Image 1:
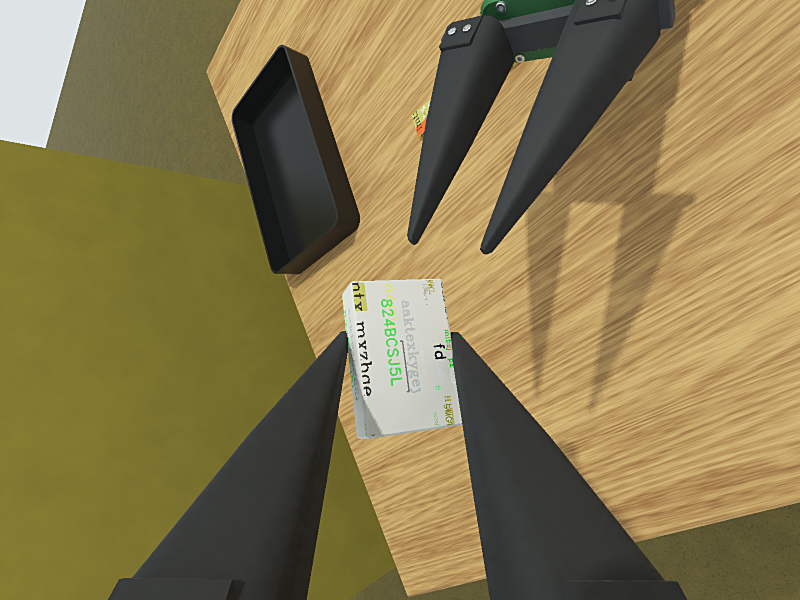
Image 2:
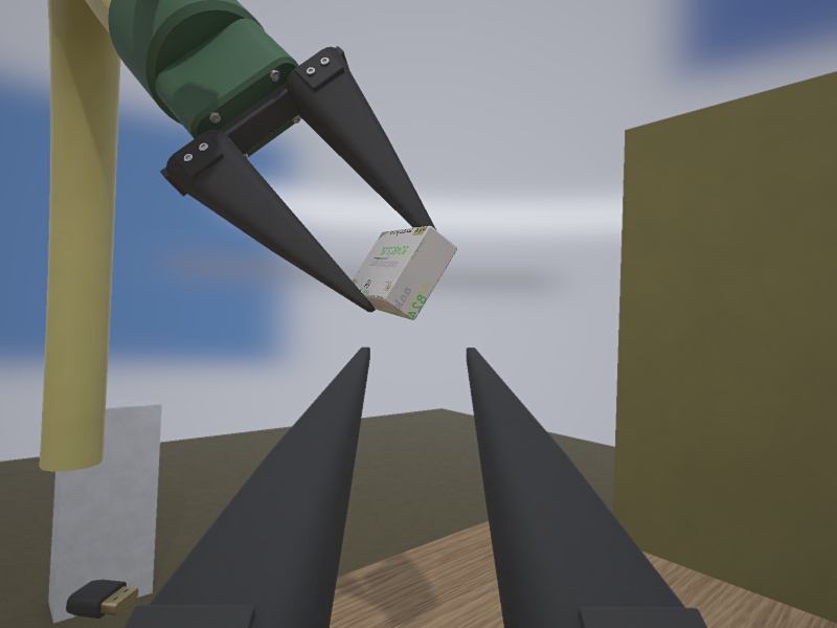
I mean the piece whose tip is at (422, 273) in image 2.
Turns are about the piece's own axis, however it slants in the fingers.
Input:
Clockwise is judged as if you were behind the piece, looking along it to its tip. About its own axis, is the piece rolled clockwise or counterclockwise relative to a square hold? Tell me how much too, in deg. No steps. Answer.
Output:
18.0° clockwise
